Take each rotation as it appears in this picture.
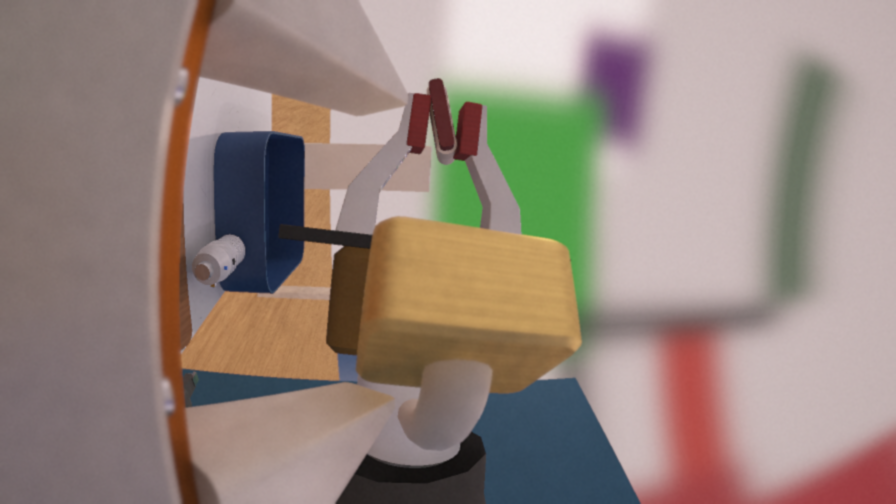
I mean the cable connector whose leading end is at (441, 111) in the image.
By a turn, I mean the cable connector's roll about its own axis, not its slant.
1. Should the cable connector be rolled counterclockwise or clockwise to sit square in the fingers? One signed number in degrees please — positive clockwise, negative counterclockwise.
17
